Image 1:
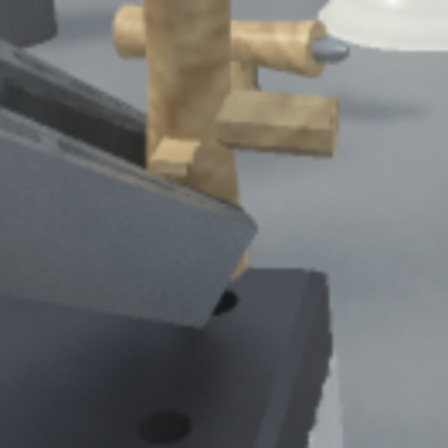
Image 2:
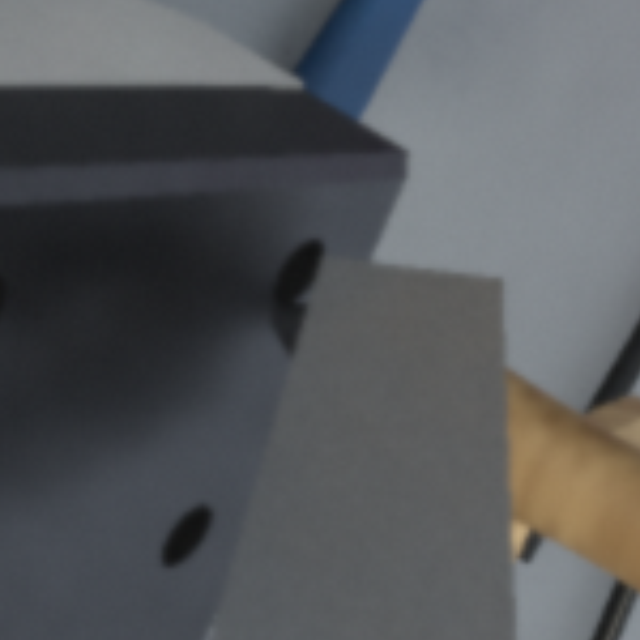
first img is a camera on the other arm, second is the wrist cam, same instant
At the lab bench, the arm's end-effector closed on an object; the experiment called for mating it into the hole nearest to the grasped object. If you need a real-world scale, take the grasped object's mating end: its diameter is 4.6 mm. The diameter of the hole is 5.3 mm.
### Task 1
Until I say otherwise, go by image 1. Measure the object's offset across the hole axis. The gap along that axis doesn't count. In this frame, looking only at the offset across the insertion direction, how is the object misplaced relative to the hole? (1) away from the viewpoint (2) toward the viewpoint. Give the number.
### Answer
2
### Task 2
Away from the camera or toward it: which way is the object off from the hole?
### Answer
toward
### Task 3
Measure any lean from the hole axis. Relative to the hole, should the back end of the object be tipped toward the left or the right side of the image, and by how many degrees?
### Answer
Toward the left side, 5 degrees
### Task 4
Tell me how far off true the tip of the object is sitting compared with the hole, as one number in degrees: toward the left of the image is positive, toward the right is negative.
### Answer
5°
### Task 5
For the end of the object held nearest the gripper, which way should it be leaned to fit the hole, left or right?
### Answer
left
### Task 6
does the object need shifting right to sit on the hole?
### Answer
yes
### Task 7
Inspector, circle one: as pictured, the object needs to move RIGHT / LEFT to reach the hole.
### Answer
Right
